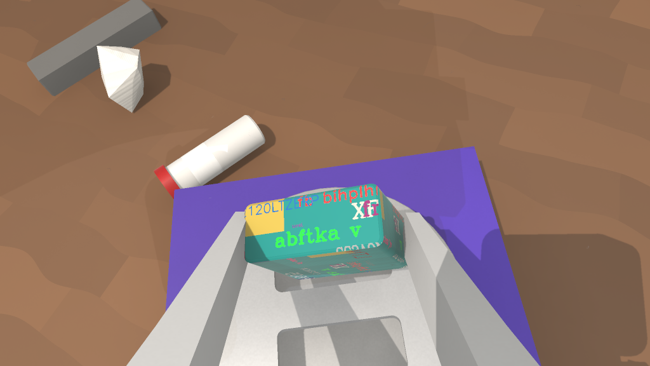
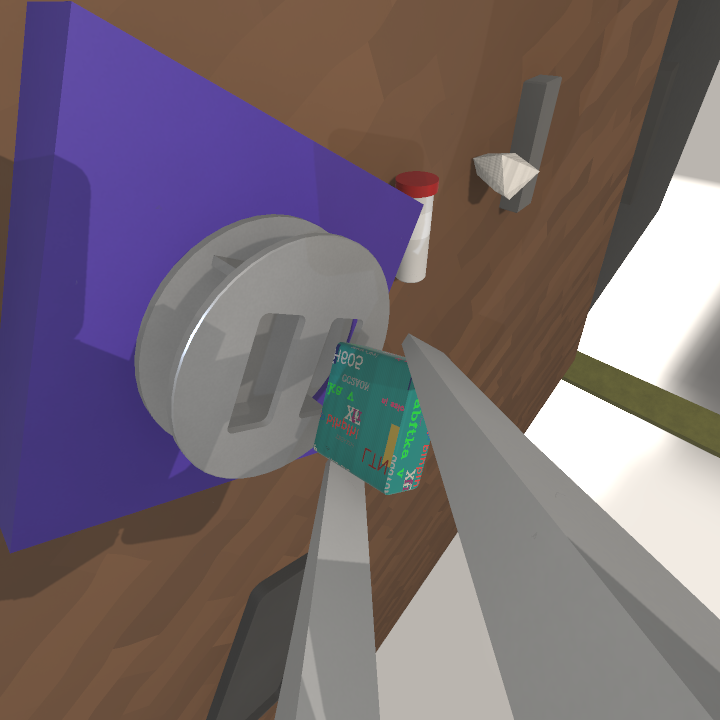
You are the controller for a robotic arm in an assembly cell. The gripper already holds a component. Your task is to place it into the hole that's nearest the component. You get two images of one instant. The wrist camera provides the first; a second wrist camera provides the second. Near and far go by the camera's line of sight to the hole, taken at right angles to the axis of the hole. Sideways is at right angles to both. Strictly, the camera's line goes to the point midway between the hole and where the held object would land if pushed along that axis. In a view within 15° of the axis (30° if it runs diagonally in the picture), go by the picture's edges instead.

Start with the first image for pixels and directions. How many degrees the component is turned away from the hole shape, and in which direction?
5° clockwise
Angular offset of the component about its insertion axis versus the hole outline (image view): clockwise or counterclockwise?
clockwise
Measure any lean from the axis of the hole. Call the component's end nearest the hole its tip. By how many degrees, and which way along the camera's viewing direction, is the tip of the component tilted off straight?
7° away from the camera
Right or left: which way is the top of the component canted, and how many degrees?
Left, 16 degrees
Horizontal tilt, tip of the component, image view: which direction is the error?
Right
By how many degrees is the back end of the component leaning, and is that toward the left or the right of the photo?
16°, toward the left.
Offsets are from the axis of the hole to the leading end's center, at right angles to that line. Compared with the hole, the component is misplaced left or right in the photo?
Right
